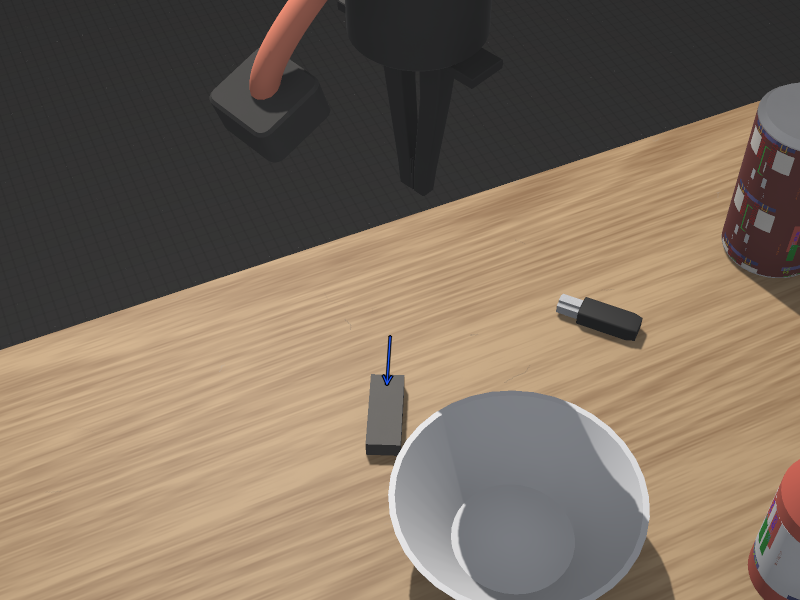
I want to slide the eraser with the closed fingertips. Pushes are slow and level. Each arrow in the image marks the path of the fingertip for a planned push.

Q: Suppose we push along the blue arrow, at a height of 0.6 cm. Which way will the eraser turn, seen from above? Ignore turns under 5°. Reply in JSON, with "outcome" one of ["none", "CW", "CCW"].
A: {"outcome": "none"}
